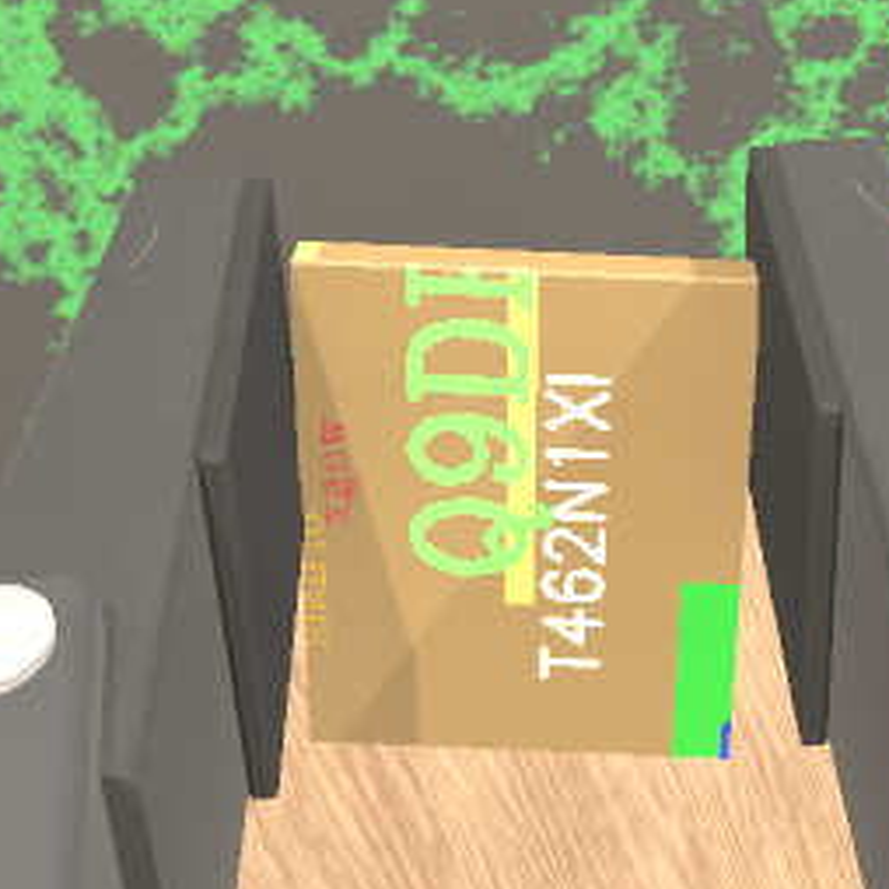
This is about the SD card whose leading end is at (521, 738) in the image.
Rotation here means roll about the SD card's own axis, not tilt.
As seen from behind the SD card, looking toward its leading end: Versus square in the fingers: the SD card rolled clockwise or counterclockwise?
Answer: Clockwise
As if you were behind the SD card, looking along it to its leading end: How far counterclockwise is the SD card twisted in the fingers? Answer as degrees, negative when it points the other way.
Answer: -7
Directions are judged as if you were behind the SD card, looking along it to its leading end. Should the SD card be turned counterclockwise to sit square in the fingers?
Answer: Yes
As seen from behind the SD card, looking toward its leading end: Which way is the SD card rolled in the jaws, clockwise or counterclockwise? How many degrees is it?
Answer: Clockwise, 7 deg
